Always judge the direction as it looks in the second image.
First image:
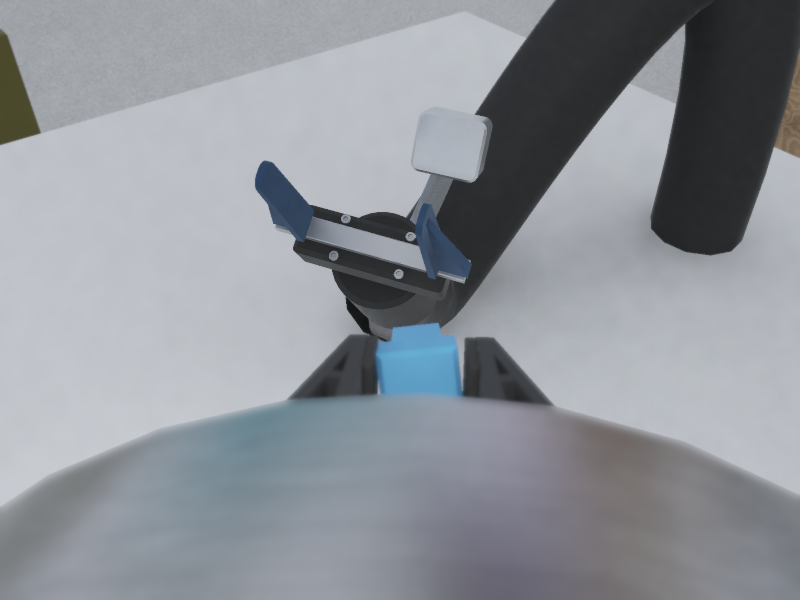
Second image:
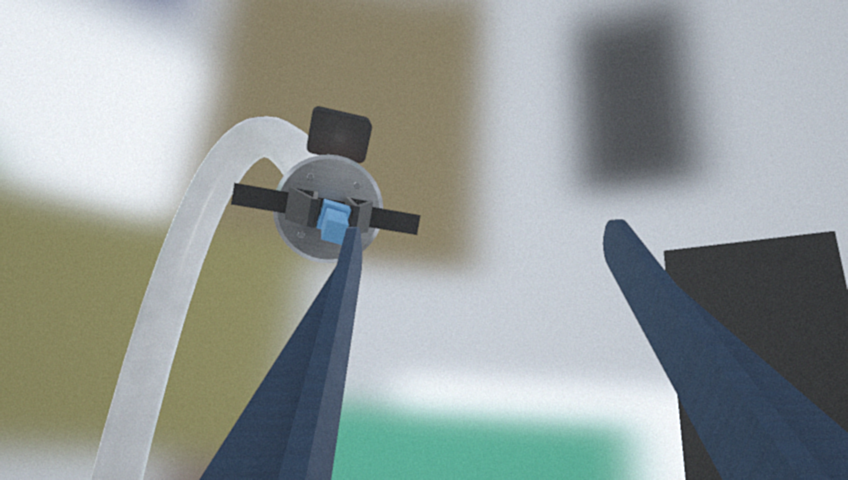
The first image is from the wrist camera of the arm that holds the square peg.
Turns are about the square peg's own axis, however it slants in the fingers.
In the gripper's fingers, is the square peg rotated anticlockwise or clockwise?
Clockwise

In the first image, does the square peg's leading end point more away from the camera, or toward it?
Away

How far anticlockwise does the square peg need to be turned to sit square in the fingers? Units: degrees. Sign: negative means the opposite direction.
7
